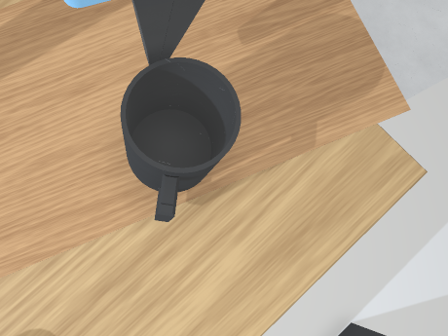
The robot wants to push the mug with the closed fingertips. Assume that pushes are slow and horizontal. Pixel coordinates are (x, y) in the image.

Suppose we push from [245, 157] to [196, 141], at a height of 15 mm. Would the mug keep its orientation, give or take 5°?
No.
